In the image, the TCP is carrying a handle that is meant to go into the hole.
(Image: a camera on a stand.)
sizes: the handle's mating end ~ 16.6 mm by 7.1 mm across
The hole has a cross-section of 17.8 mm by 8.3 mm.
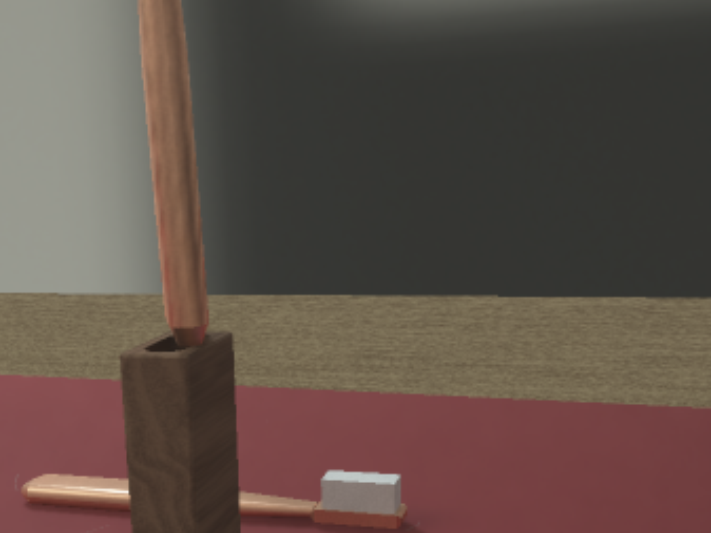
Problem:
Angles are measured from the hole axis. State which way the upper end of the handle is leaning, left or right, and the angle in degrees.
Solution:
Left, 2 degrees
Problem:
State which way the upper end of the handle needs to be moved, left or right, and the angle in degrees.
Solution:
Right, 2 degrees
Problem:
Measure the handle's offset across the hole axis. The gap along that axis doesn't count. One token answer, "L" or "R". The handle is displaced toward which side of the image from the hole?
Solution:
R
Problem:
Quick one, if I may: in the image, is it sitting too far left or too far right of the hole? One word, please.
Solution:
right
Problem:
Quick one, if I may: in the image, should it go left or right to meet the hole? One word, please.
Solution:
left
